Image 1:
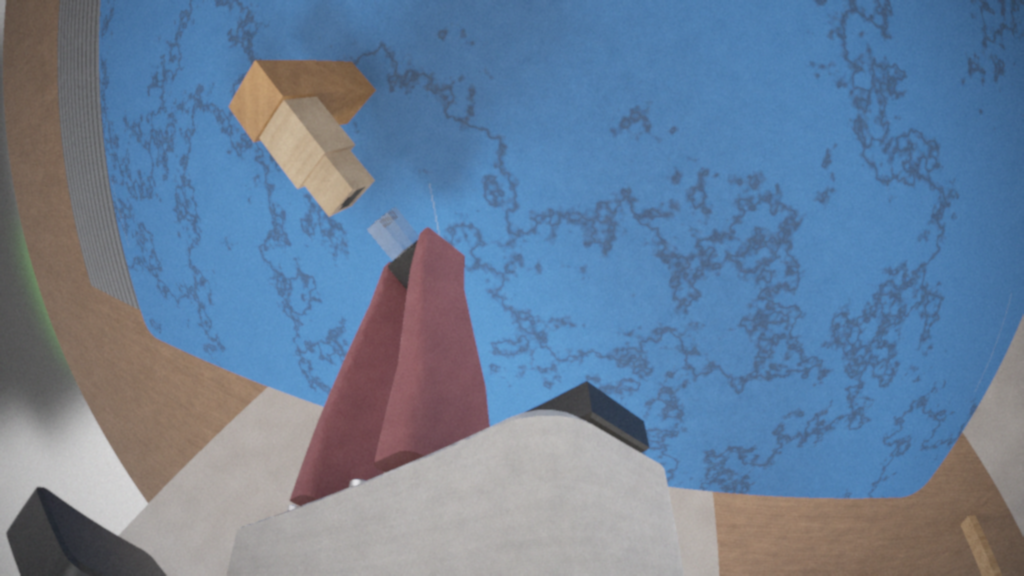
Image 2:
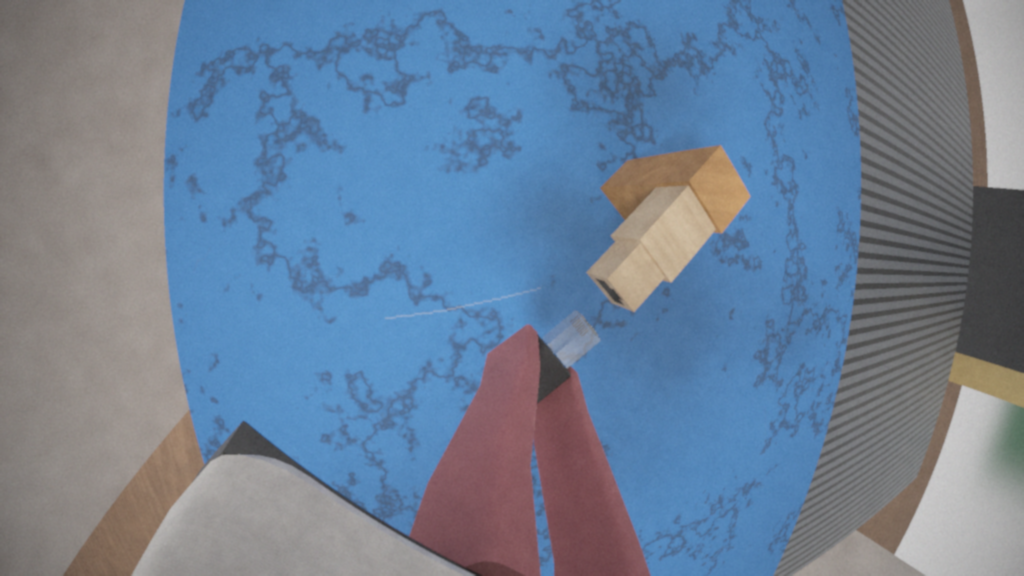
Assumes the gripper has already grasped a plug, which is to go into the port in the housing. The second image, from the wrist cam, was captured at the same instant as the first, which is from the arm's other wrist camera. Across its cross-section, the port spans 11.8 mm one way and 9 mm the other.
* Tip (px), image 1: [380, 217]
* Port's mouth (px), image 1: [352, 198]
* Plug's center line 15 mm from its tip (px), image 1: [406, 249]
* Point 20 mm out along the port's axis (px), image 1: [386, 239]
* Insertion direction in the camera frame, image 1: [-0.63, -0.76, -0.17]
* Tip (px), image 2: [588, 324]
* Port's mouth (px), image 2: [609, 291]
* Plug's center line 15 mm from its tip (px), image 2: [553, 353]
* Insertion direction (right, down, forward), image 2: [0.70, -0.71, 0.09]
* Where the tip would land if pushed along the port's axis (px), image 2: [613, 297]
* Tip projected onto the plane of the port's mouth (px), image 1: [359, 191]

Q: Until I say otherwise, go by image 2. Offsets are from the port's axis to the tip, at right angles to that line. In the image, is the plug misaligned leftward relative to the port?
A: No

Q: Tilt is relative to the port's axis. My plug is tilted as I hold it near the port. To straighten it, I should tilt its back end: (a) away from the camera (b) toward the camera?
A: b

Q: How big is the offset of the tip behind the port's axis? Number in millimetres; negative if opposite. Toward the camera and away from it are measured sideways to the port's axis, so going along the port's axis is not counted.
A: 3

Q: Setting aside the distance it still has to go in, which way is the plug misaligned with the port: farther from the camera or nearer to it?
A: Farther
